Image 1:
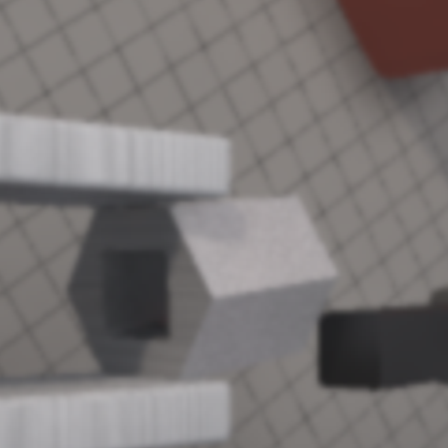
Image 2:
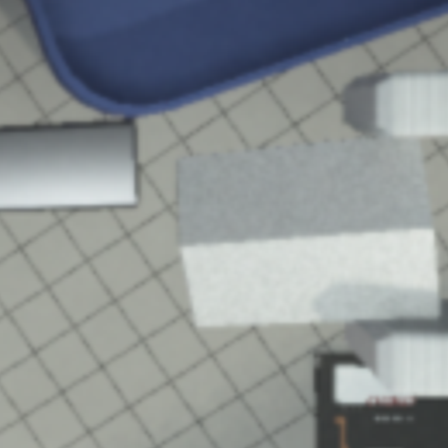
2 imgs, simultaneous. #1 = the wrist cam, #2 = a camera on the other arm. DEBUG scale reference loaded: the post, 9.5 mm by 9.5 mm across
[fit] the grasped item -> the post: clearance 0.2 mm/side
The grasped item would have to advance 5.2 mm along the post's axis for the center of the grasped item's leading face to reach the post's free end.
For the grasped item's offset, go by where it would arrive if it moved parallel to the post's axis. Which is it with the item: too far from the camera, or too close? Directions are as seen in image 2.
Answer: Too far from the camera, 9.4 mm.
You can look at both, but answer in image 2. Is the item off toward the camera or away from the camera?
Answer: away from the camera
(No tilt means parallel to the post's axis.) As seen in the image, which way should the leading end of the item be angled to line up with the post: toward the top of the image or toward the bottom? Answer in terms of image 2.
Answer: top
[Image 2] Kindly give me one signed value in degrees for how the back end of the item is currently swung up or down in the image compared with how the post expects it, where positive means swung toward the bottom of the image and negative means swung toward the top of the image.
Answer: -4°
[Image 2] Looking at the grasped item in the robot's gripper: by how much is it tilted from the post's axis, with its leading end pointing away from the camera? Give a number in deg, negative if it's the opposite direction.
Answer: 6
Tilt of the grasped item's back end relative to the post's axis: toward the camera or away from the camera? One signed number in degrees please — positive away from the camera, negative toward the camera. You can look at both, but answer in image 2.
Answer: -6
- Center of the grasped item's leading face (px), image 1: x=264, y=273
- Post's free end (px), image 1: x=347, y=350
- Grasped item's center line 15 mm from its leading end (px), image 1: x=187, y=285
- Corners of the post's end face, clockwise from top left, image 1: x=316, y=311, x=379, y=312, x=380, y=391, x=318, y=387
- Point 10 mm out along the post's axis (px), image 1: x=293, y=356
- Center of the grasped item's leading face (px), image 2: x=190, y=238
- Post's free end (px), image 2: x=136, y=161
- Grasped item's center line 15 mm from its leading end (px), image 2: x=331, y=227
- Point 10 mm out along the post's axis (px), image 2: x=233, y=157
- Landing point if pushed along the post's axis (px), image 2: x=143, y=239
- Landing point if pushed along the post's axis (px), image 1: x=291, y=272
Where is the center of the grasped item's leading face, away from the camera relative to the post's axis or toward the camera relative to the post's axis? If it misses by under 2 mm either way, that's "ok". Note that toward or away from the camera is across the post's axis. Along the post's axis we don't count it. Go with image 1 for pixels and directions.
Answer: Away
